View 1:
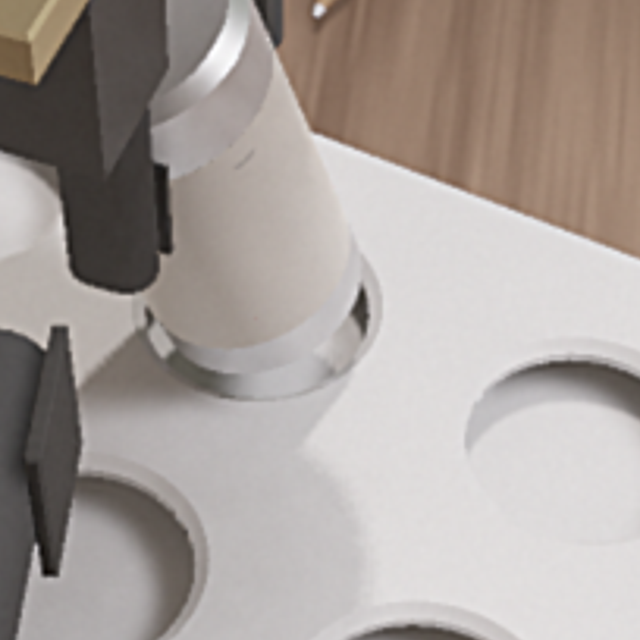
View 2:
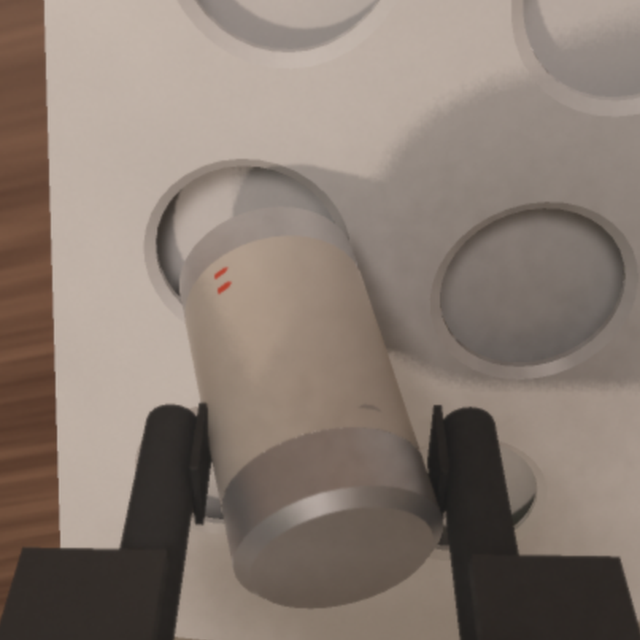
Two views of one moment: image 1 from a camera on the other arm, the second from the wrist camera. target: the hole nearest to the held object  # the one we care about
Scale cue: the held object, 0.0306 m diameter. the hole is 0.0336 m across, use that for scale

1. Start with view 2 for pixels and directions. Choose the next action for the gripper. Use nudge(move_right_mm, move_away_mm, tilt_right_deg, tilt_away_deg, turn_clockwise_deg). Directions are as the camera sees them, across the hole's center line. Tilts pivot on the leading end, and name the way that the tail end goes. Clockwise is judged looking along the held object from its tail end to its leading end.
nudge(-3.4, 2.6, -14, -11, 0)
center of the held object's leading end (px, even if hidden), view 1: [262, 289]
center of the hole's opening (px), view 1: [257, 303]
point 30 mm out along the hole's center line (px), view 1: [256, 157]
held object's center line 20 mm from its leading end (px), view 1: [221, 210]
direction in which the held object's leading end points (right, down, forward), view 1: [0.26, 0.43, 0.87]
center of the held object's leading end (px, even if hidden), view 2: [265, 270]
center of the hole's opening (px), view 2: [247, 258]
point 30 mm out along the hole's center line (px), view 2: [236, 355]
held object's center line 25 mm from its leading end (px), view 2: [293, 378]
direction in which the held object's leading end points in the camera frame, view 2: [-0.19, -0.82, 0.54]
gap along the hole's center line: 7.9 mm
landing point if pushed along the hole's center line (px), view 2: [267, 247]
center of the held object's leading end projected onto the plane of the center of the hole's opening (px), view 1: [262, 324]

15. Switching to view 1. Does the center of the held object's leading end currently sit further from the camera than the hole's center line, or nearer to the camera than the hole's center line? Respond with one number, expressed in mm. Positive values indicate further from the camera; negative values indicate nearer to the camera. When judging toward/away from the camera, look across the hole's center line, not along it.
-4.2

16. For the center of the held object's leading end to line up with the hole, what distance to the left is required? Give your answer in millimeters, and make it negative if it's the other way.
+0.7

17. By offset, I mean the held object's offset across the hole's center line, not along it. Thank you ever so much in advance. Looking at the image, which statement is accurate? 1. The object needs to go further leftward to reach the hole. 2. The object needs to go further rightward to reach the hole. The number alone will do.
1
